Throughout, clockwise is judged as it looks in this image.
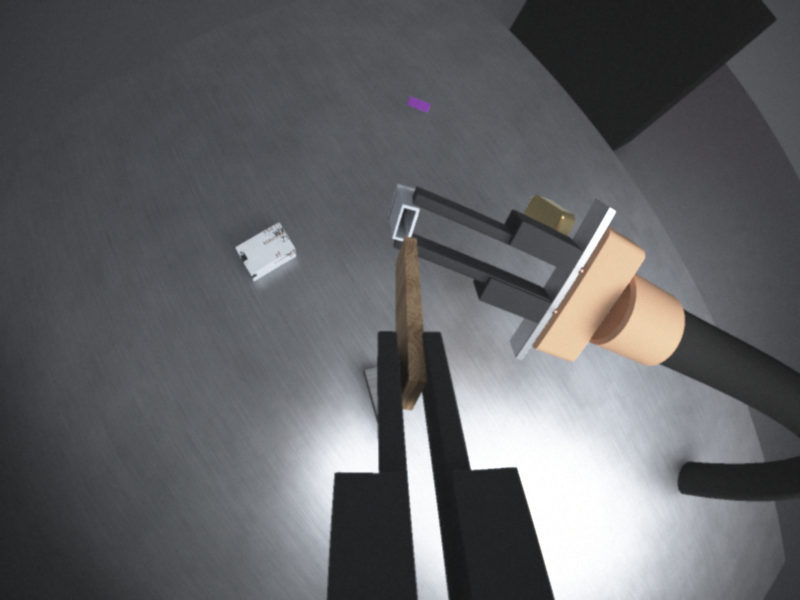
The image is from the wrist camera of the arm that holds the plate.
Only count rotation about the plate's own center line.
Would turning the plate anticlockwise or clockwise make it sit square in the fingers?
anticlockwise
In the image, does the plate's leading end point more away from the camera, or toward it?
away
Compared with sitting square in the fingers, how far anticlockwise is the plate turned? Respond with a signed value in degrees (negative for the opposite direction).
-12
